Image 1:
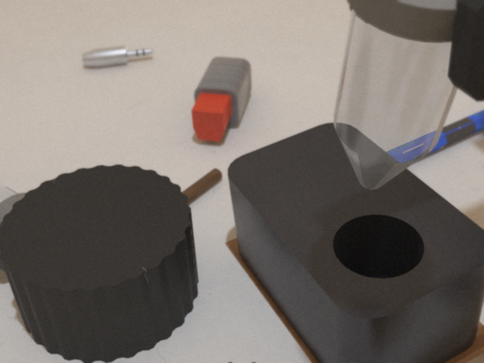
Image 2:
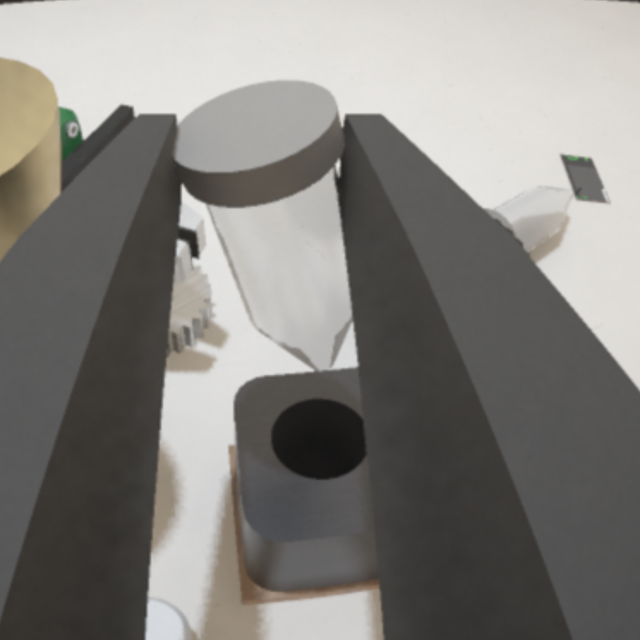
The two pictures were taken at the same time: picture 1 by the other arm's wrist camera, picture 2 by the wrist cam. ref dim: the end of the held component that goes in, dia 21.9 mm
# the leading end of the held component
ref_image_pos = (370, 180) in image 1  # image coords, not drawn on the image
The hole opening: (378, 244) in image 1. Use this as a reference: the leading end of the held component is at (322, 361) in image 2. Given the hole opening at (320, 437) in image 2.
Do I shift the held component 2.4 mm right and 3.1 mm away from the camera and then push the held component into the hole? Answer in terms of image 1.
Not yet. Swing the held component's back end 8° left and 12° away from the camera, pivoting on its leading end. Then make that move, and slide it straight in.
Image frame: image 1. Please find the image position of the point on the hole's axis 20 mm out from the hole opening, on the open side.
(380, 185)
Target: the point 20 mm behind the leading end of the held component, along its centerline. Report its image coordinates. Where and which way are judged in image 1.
(386, 121)
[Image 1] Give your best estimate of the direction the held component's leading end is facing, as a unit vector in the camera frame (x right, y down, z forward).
[0.00, 0.60, 0.80]
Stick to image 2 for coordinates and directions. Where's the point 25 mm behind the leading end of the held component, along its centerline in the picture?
(297, 277)
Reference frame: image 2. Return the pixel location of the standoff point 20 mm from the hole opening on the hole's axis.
(328, 386)
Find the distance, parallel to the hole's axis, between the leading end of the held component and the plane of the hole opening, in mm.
24.1 mm
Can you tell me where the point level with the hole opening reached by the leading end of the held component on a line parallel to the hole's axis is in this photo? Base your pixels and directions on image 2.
(313, 424)
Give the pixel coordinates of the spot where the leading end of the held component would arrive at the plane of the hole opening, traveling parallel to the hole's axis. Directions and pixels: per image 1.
(368, 252)
